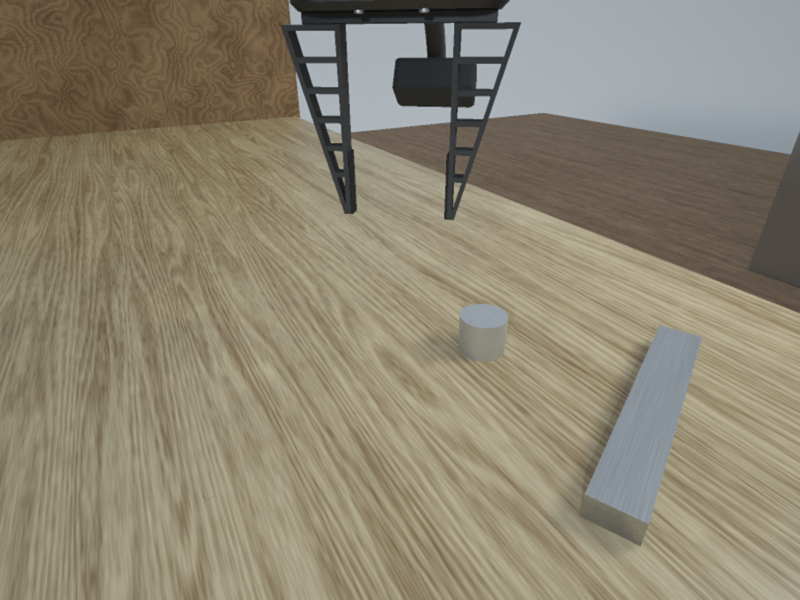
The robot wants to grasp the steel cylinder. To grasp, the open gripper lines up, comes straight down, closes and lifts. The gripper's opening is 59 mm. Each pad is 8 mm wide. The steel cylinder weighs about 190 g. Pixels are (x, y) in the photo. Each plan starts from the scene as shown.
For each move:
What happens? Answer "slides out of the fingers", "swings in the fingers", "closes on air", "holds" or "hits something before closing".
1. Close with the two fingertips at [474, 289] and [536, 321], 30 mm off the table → closes on air
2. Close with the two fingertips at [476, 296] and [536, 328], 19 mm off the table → closes on air
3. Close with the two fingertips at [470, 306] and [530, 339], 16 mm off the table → slides out of the fingers
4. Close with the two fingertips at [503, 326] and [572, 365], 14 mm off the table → hits something before closing
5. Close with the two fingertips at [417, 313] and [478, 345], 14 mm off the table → hits something before closing
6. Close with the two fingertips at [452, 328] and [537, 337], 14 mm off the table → holds
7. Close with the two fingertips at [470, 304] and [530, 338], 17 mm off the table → slides out of the fingers
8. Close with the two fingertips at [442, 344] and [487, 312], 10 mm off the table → slides out of the fingers
